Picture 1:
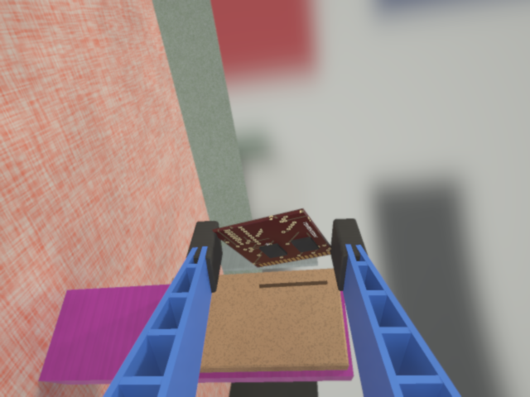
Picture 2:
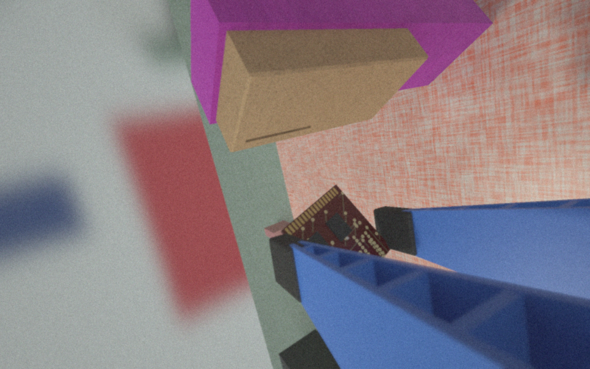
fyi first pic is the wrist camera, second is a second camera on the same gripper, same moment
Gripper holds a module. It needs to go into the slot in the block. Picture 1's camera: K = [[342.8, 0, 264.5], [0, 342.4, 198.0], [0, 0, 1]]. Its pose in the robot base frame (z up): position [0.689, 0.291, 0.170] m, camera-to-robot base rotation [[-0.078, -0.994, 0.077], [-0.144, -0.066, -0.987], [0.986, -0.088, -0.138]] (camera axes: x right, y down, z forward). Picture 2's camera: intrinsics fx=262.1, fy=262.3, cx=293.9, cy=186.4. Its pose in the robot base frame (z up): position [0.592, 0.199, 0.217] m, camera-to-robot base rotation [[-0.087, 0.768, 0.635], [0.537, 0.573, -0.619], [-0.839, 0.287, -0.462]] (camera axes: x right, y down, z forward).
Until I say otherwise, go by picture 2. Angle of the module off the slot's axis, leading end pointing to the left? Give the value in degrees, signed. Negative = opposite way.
14
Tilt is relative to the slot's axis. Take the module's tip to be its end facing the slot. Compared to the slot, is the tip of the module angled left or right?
Left.
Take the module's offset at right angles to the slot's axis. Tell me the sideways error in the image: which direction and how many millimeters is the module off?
Left, 3.0 mm
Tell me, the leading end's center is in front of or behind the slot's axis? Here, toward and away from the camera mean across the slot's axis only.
In front
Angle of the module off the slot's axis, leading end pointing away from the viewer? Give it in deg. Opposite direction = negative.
-9
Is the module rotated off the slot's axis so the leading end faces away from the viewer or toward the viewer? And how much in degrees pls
Toward, 9°
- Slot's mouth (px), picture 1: (292, 284)
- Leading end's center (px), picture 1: (294, 259)
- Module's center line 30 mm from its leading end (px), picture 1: (266, 231)
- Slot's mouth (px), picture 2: (280, 133)
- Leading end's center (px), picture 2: (310, 206)
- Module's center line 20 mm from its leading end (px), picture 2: (339, 240)
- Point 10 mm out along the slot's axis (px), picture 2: (289, 150)
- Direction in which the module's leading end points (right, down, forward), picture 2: [-0.65, -0.76, 0.10]
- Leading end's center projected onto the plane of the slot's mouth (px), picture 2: (273, 133)
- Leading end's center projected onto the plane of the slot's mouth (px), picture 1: (301, 287)
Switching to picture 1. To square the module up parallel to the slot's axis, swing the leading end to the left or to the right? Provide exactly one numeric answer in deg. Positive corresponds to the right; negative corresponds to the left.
-16
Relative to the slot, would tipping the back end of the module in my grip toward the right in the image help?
Yes
